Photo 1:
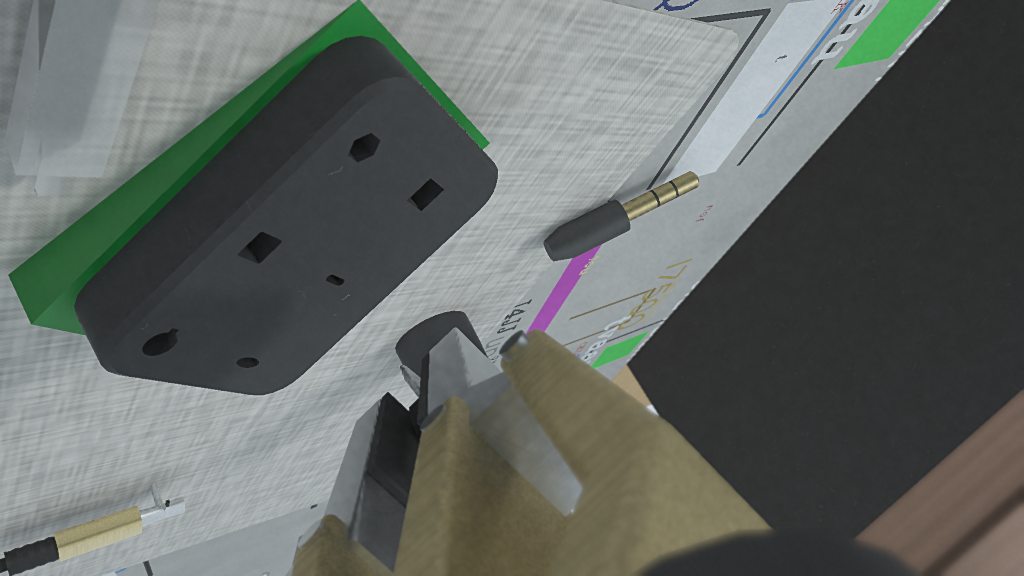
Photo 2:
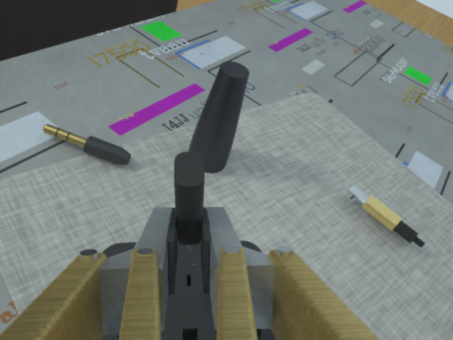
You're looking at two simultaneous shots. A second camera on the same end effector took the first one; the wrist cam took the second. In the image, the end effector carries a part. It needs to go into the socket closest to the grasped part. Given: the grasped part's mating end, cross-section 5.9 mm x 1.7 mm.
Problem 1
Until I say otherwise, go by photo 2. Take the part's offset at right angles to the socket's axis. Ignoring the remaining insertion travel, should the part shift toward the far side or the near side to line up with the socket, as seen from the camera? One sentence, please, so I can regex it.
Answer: It should shift toward the near side.
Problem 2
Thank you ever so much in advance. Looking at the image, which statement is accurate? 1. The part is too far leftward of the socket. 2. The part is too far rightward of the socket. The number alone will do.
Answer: 1
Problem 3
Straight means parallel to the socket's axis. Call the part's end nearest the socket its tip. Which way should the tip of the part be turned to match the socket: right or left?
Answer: Left
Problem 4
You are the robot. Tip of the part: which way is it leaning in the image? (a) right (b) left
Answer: a
